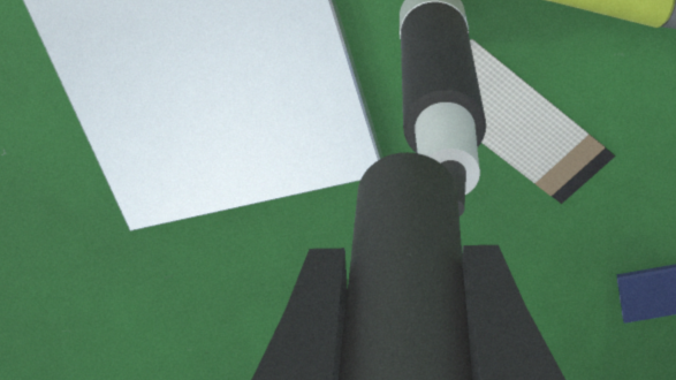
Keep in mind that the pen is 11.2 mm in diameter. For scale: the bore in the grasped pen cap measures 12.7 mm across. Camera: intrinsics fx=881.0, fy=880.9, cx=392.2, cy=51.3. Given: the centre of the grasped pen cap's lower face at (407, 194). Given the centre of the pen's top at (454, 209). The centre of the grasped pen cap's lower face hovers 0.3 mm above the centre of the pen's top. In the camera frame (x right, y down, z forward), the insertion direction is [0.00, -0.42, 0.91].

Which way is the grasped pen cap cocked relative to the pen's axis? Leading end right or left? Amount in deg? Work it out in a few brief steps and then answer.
Leading end at (407, 194)
30 mm back along its center line: (405, 328)
If it were straight, that would be at (411, 328)
The difference has a component of 5.7 px left
At about 7.88 px/mm, that's 5.7 / 7.88 = 0.7 mm
Its back end leans asin(0.7 / 30) = 1° that way, so its leading end points right
Answer: right, 1°
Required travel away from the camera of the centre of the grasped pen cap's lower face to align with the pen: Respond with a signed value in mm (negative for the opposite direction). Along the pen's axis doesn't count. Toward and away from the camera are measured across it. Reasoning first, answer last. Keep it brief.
Leading end at (407, 194), pen at (454, 209)
Gap along the axis ≈ 0.3 mm
Pushed straight on, it lands at (407, 192)
Its miss has a component of 19.3 px closer to the camera
Scale that way ≈ 5.26 px/mm
Offset = 19.3 / 5.26 = 3.7 mm
Answer: 3.7
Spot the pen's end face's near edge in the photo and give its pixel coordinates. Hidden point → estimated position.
(453, 200)
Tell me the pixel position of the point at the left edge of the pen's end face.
(443, 209)
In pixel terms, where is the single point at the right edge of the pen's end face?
(464, 208)
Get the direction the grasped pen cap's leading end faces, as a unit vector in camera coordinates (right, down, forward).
[0.02, -0.42, 0.91]
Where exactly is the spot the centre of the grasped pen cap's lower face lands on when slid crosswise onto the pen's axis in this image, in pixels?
(454, 210)
